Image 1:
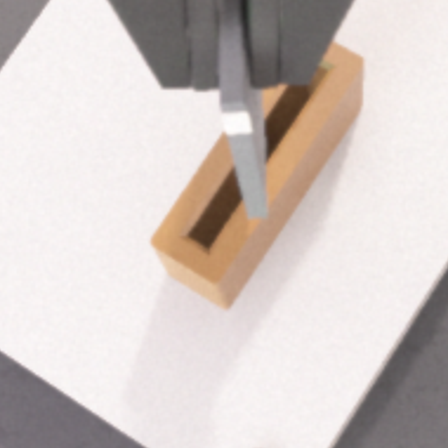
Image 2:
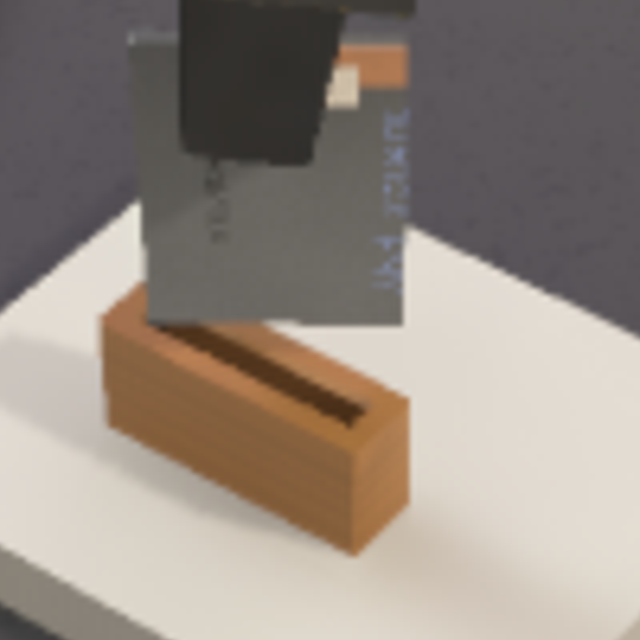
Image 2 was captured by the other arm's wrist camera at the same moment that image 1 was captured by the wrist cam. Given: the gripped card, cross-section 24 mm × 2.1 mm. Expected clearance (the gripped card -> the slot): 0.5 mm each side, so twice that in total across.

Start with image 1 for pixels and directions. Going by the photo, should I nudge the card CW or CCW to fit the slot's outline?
Nudge it 35° CW.
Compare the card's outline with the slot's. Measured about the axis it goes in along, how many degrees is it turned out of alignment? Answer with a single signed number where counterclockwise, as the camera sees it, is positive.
+35 degrees
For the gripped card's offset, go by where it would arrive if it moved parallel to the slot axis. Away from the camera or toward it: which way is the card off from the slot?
away
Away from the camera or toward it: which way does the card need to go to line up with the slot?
toward
